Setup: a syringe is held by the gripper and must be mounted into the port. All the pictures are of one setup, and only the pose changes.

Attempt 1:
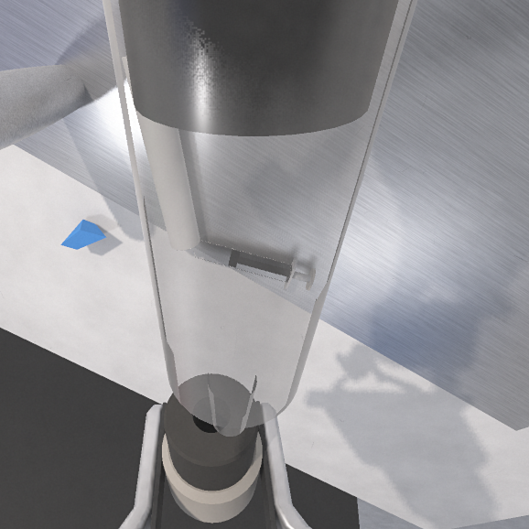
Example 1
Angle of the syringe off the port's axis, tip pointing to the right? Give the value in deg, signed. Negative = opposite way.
0

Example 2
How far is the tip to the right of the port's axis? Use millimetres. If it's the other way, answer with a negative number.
2.6

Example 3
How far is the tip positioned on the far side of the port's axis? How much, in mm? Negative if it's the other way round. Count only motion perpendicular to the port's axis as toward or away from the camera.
-4.8

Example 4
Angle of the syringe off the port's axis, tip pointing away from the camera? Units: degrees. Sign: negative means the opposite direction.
1
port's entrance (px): (211, 413)
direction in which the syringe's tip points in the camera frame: [0.02, 0.74, 0.67]

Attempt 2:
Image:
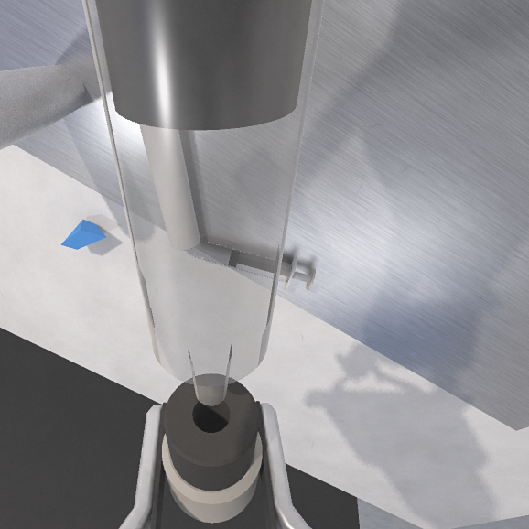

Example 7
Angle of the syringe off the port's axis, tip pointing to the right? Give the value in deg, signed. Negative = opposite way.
0

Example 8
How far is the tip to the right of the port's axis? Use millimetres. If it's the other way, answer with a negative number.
0.0

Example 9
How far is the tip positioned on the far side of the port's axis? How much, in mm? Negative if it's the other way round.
0.0

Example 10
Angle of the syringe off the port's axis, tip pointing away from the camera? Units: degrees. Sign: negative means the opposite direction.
0
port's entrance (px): (211, 413)
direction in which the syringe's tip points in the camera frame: [0.02, 0.75, 0.66]

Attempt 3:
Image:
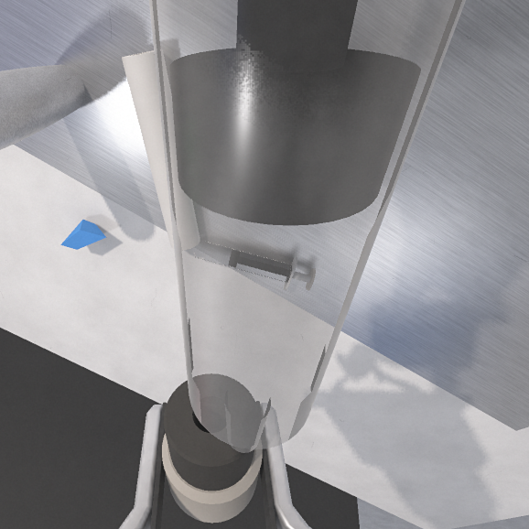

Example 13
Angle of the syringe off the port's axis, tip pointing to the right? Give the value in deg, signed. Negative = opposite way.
0

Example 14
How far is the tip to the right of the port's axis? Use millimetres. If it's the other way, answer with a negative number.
4.8

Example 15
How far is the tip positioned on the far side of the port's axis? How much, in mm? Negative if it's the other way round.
-4.7

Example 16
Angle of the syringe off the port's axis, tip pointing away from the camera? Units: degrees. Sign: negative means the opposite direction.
0
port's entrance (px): (211, 413)
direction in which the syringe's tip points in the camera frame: [0.02, 0.75, 0.66]

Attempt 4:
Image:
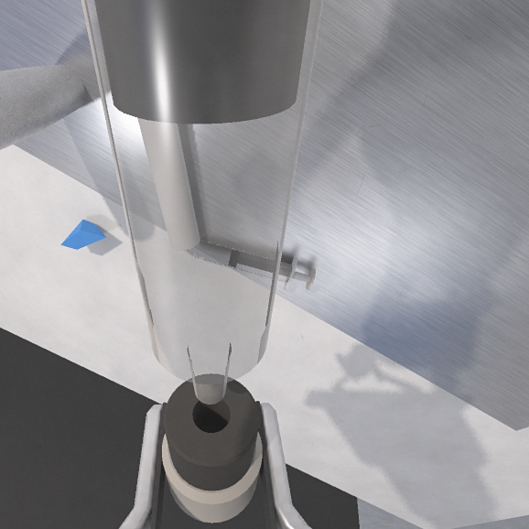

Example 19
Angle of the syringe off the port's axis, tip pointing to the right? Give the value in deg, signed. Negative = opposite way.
0

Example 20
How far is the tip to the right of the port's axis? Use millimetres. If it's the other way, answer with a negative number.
-0.1

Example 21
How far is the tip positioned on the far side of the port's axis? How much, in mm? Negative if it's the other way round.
0.1

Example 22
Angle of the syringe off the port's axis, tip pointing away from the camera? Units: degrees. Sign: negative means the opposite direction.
0
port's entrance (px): (211, 413)
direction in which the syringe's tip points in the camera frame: [0.02, 0.75, 0.66]

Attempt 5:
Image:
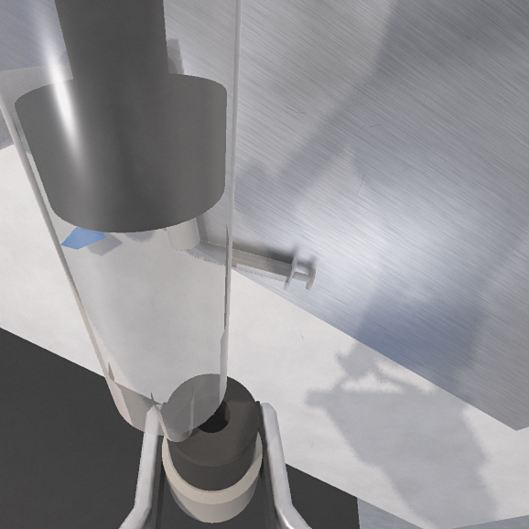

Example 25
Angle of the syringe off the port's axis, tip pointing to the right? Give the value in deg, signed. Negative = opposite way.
0

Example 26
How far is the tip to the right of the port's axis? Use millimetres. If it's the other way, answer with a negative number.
-5.2

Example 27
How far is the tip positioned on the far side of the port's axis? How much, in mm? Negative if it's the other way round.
-2.3

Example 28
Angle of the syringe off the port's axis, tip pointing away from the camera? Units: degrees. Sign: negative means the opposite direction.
0
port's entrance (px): (211, 413)
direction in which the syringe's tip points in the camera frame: [0.02, 0.75, 0.66]

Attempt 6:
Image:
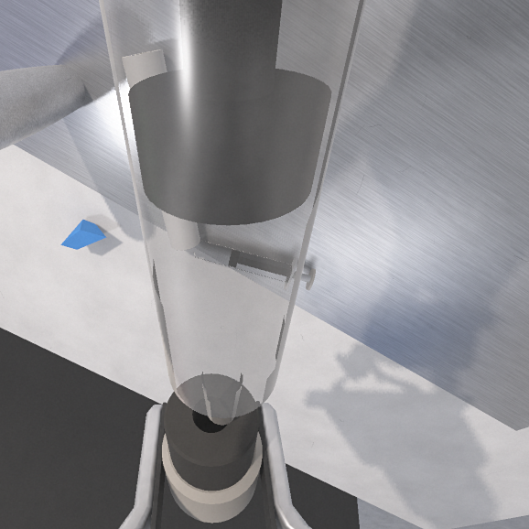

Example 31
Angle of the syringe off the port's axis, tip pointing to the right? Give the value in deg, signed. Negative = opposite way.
0

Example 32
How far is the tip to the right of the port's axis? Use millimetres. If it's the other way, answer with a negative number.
1.6

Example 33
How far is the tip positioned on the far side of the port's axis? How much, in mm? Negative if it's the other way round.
-0.4

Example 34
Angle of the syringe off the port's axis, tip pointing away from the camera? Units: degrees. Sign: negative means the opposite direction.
2
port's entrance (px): (211, 413)
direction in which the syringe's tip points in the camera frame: [0.02, 0.73, 0.69]

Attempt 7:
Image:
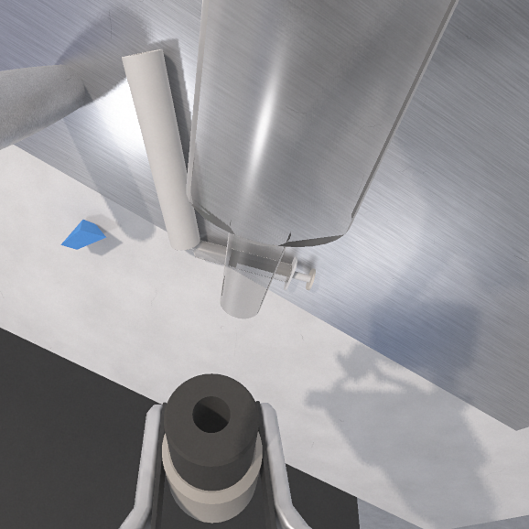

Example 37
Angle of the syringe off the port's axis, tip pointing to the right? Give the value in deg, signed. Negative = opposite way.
-8

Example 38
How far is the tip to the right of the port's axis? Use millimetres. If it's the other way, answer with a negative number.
3.3

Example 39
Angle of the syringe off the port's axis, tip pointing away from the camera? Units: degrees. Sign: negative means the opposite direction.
0
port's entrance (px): (211, 413)
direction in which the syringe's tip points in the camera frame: [-0.12, 0.74, 0.66]

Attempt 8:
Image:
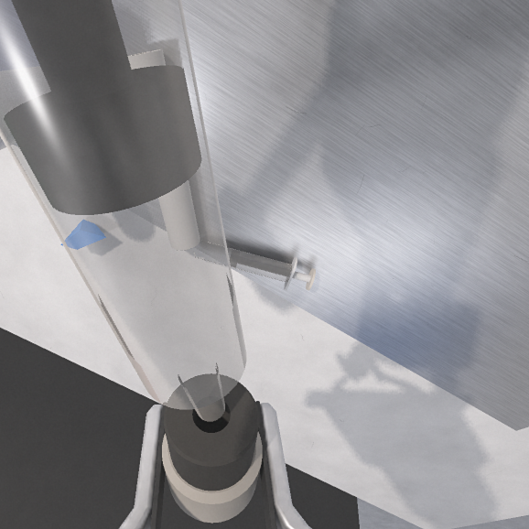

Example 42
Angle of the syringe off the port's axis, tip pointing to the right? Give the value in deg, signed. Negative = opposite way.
10

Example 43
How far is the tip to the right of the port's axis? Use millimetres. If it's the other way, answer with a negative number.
0.0

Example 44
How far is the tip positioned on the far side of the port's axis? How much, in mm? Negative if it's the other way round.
0.0

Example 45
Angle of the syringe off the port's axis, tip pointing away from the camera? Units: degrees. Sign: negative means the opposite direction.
0
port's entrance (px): (211, 413)
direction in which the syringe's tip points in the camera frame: [0.19, 0.74, 0.65]
